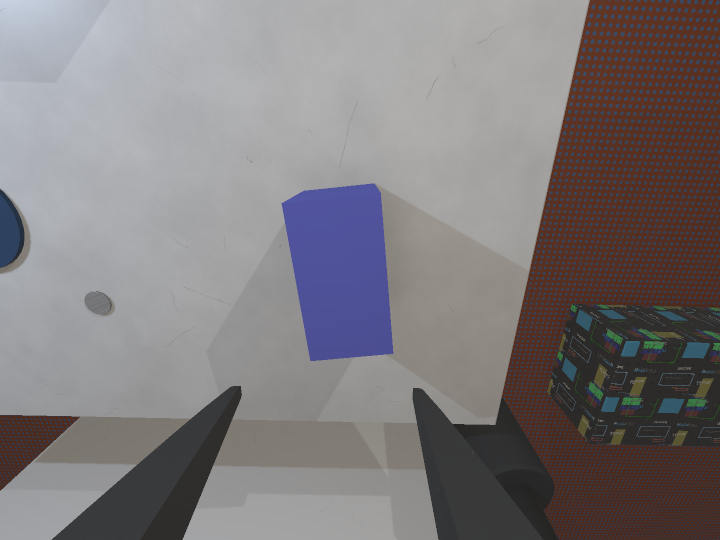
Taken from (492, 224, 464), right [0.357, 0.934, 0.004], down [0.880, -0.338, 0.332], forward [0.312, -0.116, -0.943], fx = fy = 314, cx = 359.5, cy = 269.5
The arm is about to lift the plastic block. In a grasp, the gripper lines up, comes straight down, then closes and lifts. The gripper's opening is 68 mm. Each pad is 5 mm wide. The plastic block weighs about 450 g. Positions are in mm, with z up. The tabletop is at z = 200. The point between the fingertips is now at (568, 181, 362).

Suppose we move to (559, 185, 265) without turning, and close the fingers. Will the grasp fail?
No.
